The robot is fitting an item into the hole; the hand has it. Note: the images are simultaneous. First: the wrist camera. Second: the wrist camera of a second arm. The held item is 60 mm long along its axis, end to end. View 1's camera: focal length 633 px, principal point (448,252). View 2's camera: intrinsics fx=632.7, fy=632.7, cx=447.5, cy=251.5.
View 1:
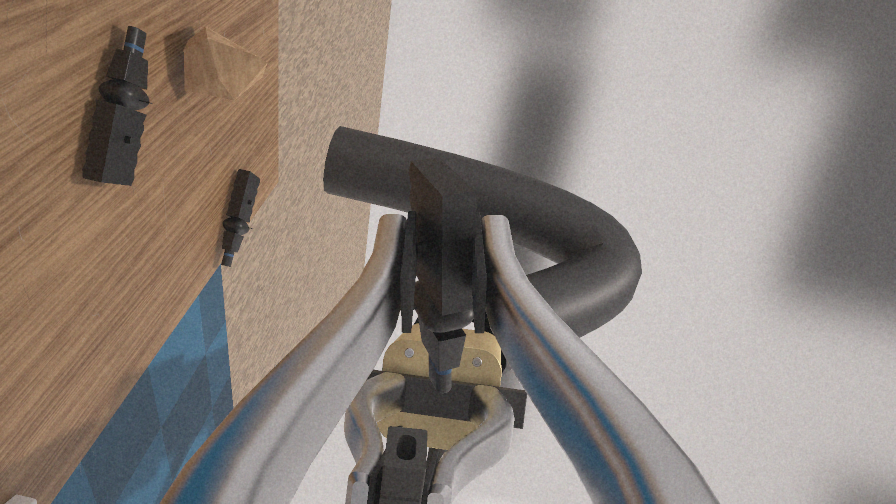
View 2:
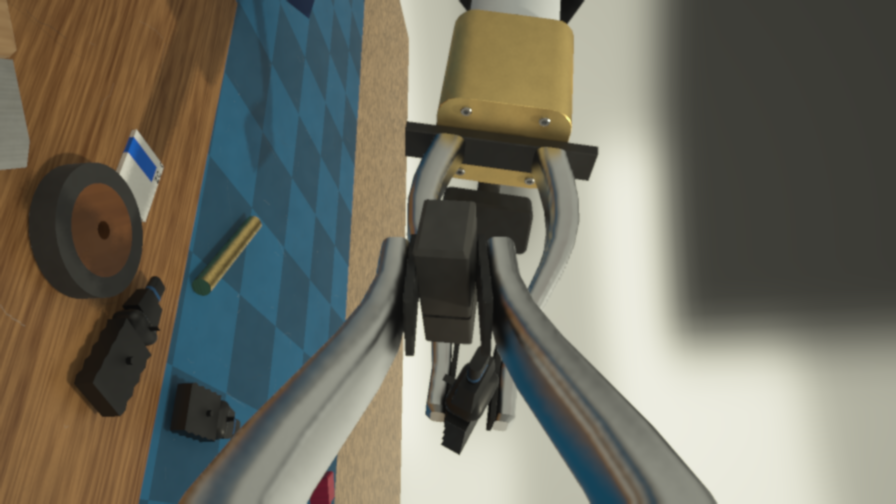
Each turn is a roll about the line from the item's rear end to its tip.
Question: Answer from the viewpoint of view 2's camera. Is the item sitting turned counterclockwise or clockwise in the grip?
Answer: Clockwise
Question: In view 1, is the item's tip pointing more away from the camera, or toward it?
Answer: Away
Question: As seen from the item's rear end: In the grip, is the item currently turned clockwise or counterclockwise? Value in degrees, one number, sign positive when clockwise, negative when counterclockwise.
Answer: -21.0
